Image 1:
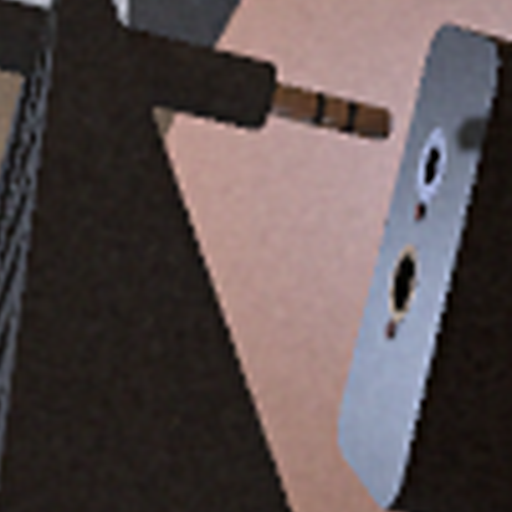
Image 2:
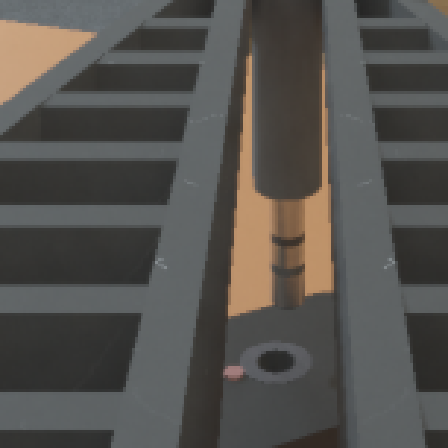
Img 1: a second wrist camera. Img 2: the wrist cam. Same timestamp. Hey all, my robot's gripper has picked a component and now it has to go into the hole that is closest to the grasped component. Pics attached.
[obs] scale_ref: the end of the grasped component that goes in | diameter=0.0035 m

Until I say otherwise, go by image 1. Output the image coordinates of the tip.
(388,126)
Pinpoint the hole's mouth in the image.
(432,165)
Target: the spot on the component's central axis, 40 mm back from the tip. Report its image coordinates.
(27,39)
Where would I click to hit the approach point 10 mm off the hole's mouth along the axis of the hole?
(342,141)
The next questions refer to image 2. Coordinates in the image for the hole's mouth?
(275,361)
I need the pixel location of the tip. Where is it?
(287,303)
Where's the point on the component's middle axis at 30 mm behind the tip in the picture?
(287,40)
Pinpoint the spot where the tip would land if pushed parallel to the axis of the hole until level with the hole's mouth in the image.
(287,346)
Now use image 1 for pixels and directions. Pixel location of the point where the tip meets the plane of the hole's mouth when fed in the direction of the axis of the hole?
(432,138)
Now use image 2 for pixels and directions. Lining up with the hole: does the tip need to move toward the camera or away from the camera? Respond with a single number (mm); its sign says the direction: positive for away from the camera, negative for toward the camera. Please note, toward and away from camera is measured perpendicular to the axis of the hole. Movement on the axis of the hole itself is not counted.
-2.9
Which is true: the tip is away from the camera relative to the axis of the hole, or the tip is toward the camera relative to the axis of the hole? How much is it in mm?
Away, 2.9 mm
